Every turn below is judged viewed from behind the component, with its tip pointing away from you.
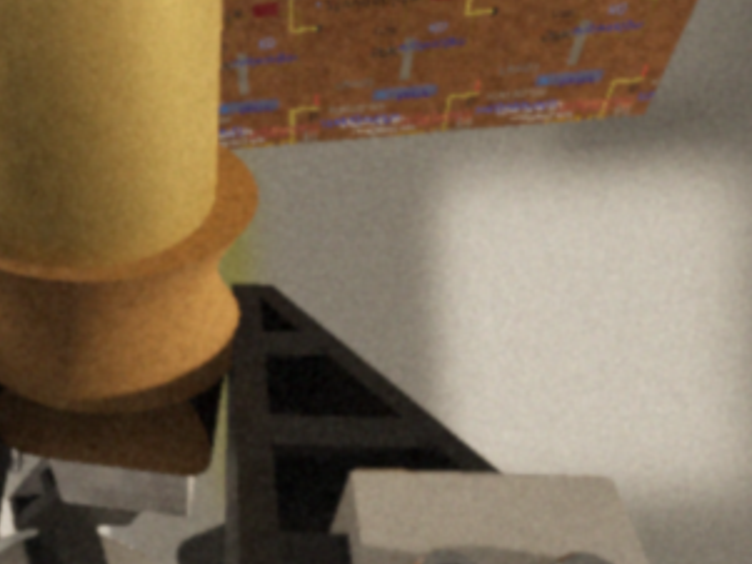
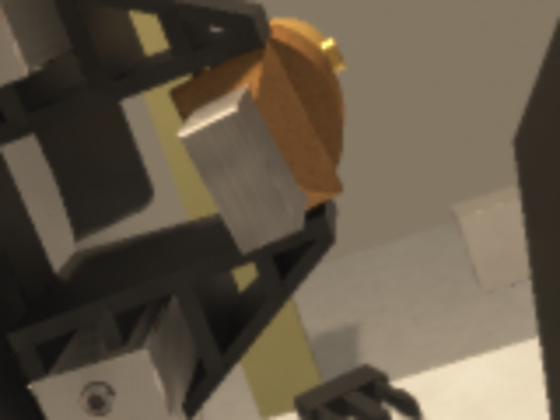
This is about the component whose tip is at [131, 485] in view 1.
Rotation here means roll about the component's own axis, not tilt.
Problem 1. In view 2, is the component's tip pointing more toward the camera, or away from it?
toward

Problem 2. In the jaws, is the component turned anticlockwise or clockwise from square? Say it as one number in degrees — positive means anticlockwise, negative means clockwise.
-7

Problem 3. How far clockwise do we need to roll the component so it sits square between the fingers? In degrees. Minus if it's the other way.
-7
